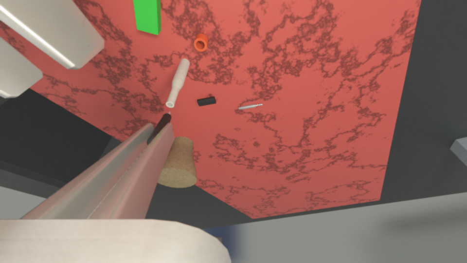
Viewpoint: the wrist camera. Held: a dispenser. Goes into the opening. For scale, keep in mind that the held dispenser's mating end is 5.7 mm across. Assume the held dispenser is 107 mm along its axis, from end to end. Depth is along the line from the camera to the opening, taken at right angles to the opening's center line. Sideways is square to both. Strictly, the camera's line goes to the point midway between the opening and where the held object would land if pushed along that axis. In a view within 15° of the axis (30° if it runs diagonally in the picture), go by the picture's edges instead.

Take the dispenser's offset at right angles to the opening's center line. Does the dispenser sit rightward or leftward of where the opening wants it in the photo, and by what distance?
Rightward, 2.9 mm

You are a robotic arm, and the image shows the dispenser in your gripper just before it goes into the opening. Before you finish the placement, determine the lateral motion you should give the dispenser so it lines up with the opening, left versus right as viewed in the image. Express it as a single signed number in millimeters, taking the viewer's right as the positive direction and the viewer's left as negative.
-2.9 mm

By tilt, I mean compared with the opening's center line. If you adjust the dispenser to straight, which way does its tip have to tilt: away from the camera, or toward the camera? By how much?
Toward the camera, 33 degrees

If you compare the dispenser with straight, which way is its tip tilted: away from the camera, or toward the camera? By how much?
Away from the camera, 33 degrees

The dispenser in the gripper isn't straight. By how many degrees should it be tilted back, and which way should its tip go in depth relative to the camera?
33°, tip toward the camera
